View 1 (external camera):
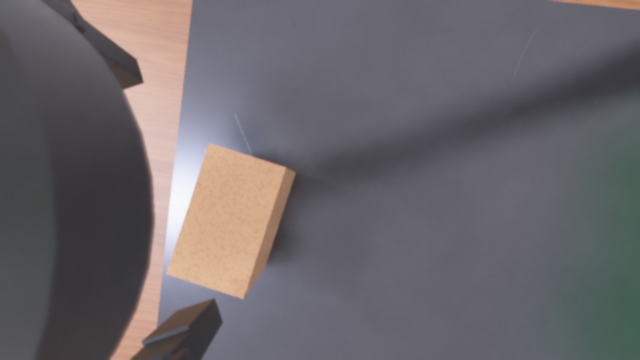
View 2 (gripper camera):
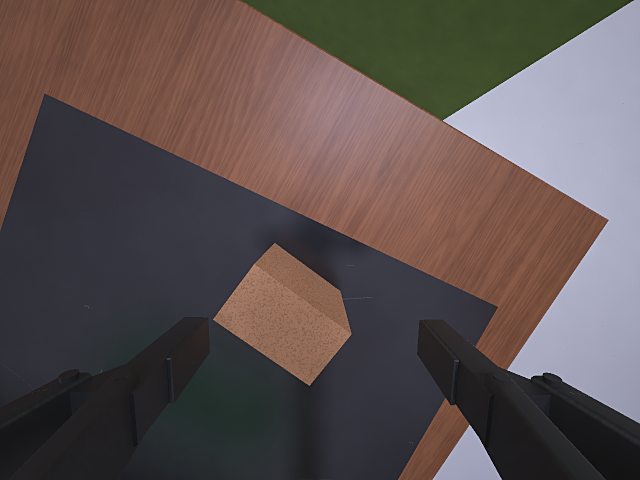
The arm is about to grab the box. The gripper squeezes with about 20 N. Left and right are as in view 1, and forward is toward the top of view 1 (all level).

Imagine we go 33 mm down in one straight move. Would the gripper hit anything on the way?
No.
